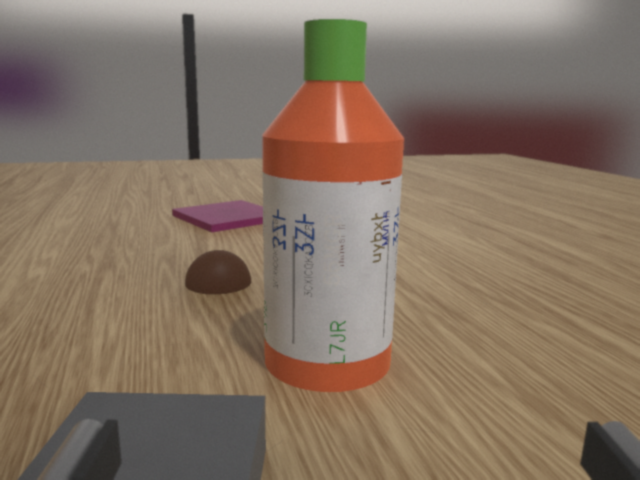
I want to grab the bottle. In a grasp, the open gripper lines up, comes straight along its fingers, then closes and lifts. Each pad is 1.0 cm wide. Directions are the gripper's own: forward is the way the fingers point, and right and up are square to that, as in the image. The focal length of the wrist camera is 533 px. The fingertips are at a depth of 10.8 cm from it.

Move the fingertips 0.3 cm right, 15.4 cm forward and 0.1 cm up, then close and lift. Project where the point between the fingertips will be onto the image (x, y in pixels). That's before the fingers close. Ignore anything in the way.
(333, 236)

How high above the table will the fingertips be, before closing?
6.9 cm

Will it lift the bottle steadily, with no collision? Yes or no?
Yes

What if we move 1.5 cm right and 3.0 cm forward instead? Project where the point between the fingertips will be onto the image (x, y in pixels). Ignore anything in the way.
(403, 367)

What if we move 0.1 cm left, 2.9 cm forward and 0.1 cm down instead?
(341, 374)

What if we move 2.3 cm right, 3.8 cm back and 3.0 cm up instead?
(577, 422)

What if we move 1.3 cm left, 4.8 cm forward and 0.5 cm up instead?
(294, 321)

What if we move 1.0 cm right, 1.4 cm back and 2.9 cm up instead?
(425, 342)

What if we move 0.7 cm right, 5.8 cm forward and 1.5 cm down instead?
(359, 366)

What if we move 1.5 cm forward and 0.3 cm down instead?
(348, 410)

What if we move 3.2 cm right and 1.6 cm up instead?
(520, 372)
